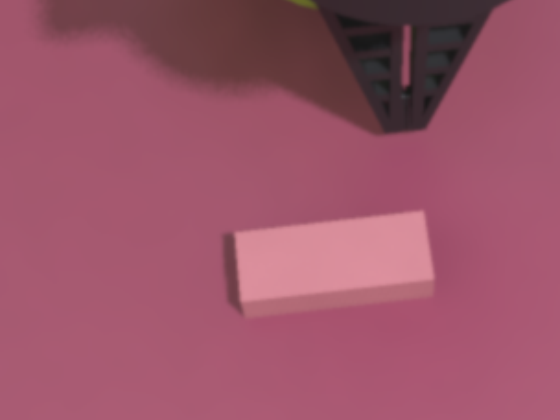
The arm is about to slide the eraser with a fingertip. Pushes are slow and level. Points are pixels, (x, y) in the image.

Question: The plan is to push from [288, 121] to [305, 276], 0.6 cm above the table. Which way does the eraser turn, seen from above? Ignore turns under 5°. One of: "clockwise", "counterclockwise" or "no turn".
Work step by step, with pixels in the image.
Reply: In the image, it goes mostly down.
The center of mass is at [334, 264].
The push's line passes left of the center of mass.
Pushing down, left of the center of mass, turns it counterclockwise.
Answer: counterclockwise
